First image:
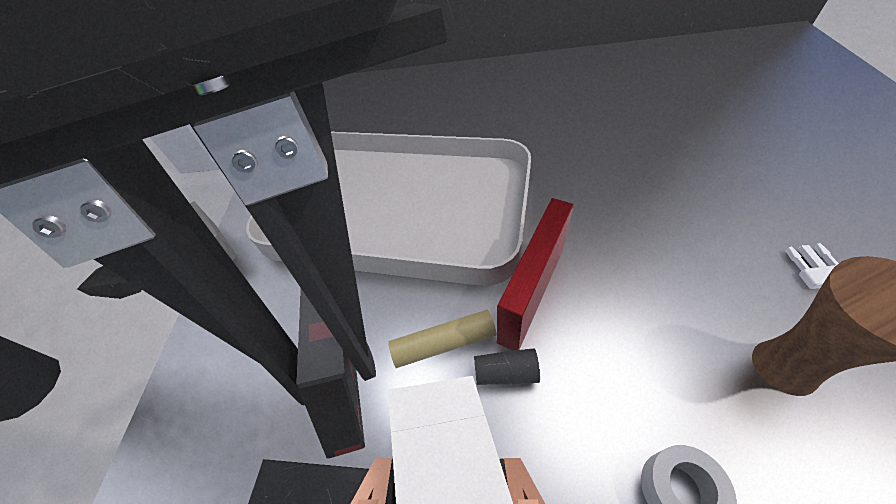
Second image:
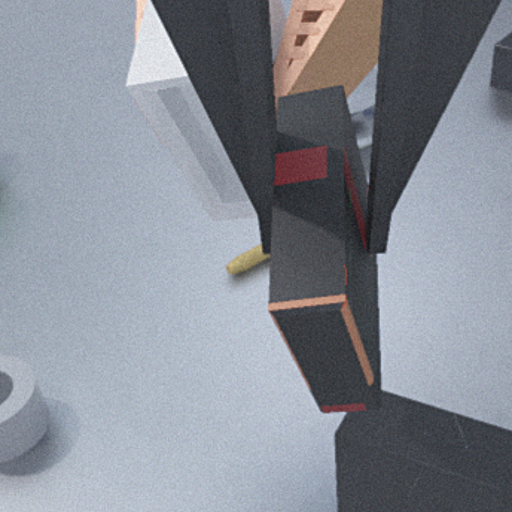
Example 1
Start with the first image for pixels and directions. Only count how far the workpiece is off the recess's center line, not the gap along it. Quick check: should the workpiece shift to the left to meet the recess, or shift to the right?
It should shift to the right.

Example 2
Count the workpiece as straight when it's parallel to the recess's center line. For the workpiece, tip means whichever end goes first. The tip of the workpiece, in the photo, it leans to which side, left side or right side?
right

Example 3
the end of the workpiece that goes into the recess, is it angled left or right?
right

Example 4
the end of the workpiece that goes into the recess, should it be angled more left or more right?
left

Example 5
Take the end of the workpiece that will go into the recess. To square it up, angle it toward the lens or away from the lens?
Toward the lens

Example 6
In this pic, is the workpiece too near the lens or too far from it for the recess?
Too near
